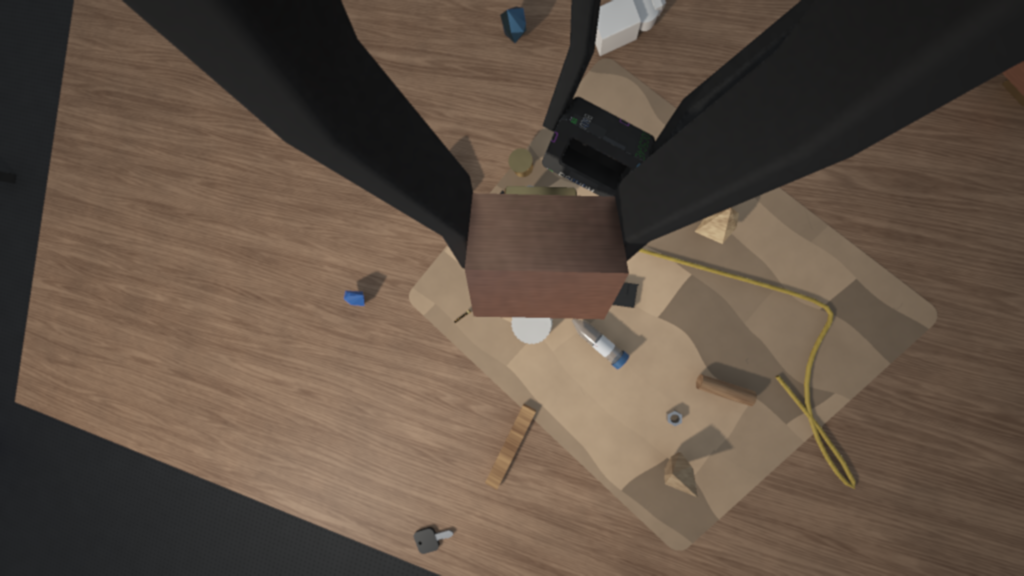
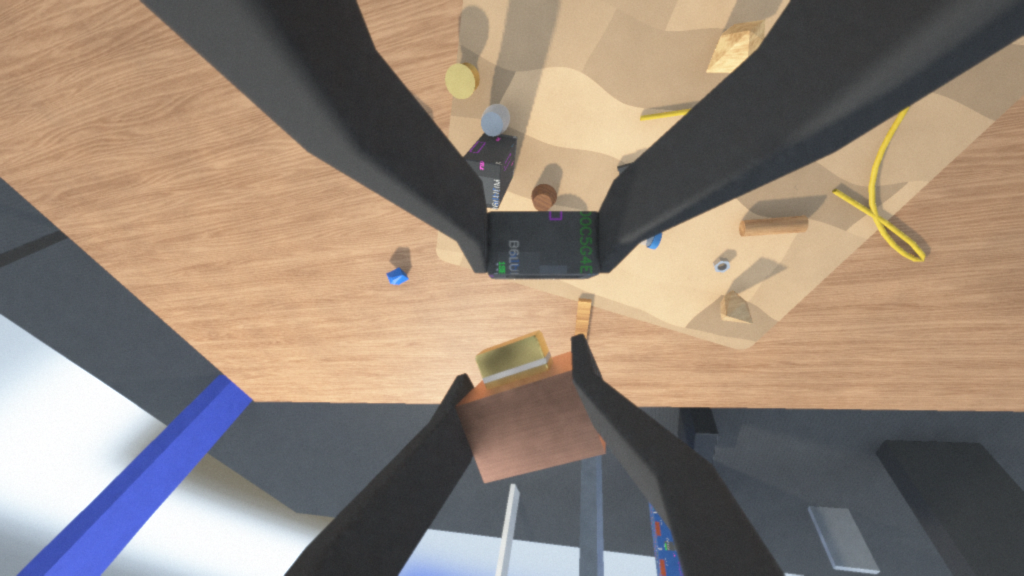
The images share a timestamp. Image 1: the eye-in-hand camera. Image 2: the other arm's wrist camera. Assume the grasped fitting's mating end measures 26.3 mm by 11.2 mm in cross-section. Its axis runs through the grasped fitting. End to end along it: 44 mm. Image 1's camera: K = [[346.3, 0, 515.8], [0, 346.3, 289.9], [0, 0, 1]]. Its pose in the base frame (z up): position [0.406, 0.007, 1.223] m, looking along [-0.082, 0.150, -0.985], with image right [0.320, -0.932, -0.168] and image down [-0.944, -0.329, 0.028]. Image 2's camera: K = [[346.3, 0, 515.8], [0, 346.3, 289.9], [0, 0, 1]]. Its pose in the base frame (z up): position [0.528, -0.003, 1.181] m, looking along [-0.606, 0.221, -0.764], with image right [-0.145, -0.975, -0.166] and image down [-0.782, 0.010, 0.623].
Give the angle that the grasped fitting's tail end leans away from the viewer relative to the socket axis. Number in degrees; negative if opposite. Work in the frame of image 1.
3

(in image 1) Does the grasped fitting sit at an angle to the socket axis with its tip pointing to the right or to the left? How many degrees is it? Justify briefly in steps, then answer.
Tip at (539, 197)
30 mm back along its center line: (541, 262)
If it were straight, that would be at (511, 249)
The difference has a component of 32.8 px to the right
At about 3.03 px/mm, that's 32.8 / 3.03 = 10.8 mm
Its tail end leans asin(10.8 / 30) = 21° that way, so its tip points to the left
Answer: Left, 21°

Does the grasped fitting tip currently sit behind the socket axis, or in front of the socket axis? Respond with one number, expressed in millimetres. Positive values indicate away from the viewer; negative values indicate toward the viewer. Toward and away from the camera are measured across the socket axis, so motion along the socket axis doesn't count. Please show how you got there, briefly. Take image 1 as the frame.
Image 1: tip at (539, 197), socket at (594, 166)
Image 2: tip at (507, 342), socket at (544, 276)
Let g be the gap along the axis, d the offset away from image 1's camera, and s the offset to the right in image 1
s ≈ -14.0 mm
In image 1 it looks 17.1 mm out along the axis: 0.52 g + 0.85 d + 0.08 s = 17.1
In image 2 it looks 25.5 mm out along the axis: 1.0 g + 0.09 d = 25.5
Solving: g = 24.9 mm, d = 6.2 mm
Answer: 6.2

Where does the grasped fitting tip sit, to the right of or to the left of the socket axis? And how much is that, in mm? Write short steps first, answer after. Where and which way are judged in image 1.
Tip at (539, 197), socket at (594, 166)
Gap along the axis ≈ 25.1 mm
Pushed straight in, it lands at (558, 163)
Its miss has a component of 33.9 px to the left
Scale that way ≈ 2.42 px/mm
Offset = 33.9 / 2.42 = 14.0 mm
Answer: Left, 14.0 mm

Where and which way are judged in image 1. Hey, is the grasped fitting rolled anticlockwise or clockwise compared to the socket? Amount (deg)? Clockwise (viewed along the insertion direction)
Anticlockwise, 15°

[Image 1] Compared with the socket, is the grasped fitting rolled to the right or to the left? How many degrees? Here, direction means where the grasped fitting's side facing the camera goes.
Left, 15°

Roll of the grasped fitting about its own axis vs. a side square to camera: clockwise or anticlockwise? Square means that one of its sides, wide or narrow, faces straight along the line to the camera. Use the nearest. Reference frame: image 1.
Clockwise
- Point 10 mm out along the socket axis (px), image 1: (588, 179)
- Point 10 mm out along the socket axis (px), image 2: (544, 303)
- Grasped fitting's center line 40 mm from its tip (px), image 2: (545, 439)
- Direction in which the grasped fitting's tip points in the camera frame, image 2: [-0.36, -0.93, 0.01]
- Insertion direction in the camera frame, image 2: [0.00, -1.00, 0.05]
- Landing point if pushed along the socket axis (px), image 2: (507, 278)
